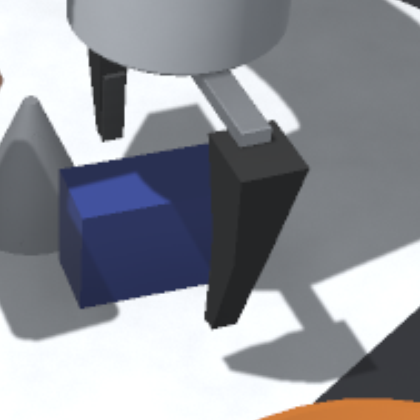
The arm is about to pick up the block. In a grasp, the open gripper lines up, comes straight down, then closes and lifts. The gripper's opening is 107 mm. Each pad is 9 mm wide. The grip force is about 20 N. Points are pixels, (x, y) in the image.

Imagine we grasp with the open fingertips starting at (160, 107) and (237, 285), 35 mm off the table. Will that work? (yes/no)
yes
